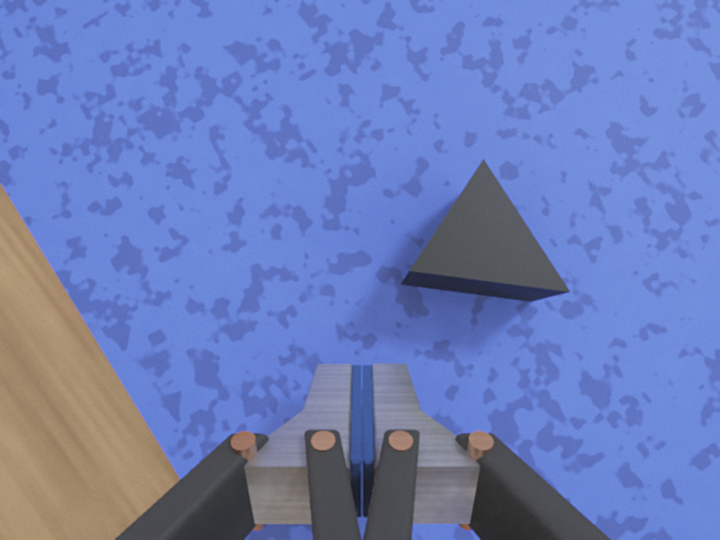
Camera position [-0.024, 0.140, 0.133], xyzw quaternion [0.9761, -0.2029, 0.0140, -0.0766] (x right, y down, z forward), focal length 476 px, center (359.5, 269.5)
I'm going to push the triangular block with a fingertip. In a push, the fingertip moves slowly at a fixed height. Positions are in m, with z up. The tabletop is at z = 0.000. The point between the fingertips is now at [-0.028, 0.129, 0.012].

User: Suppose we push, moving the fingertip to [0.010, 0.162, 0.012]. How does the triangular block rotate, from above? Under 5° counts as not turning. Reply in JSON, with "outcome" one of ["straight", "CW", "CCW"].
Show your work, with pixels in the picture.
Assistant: The push goes from [361, 391] to [447, 212].
In the picture, it goes mostly up.
The center of mass is at [474, 250].
The push's line passes left of the center of mass.
Pushing up, left of the center of mass, turns it clockwise.
Answer: {"outcome": "CW"}

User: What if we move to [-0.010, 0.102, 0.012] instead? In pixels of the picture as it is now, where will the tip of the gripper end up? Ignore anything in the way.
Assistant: [475, 466]

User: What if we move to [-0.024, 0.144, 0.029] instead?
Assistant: [351, 329]

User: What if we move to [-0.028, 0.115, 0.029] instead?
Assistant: [389, 465]

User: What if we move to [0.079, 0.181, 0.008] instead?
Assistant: [634, 64]
